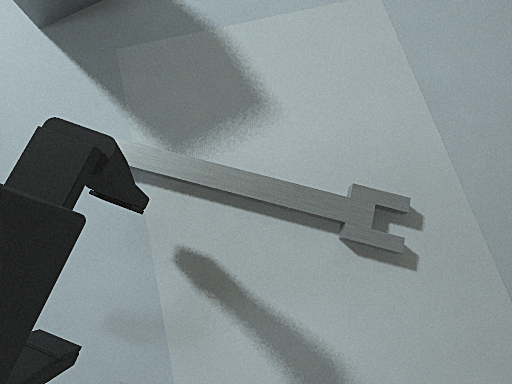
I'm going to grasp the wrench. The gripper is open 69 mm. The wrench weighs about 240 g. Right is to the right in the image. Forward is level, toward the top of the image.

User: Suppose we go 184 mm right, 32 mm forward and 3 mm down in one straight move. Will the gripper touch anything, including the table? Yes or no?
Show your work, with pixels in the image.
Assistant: Path of the gripper's tip: (93, 269) to (436, 209)
Height above the table: 28 mm to 24 mm
Nothing is in the way.
Answer: No
